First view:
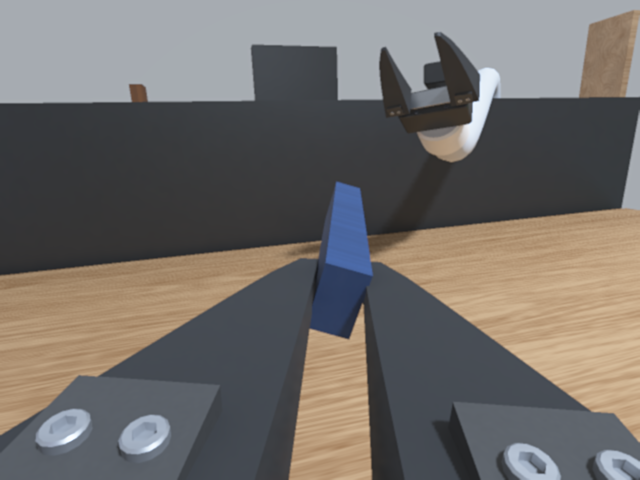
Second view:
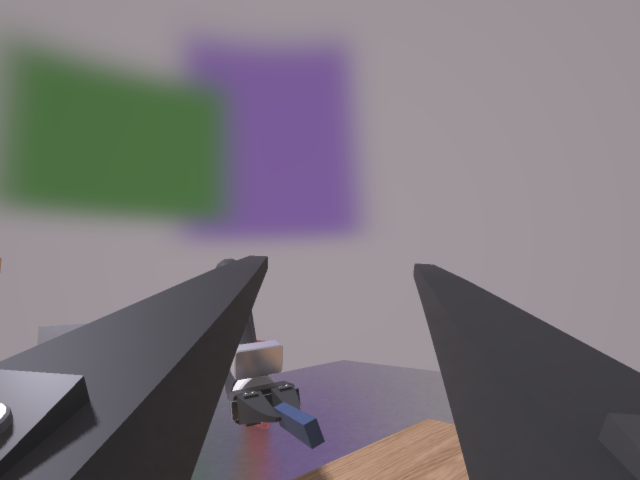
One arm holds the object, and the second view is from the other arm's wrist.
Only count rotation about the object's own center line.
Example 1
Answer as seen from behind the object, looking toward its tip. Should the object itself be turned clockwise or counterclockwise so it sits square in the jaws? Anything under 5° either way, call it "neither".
Counterclockwise

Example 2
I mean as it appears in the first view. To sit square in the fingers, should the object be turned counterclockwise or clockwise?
Counterclockwise

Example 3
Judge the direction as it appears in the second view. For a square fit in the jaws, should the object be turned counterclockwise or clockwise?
Clockwise

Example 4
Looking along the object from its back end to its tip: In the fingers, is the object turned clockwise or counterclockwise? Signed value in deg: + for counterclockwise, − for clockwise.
-14
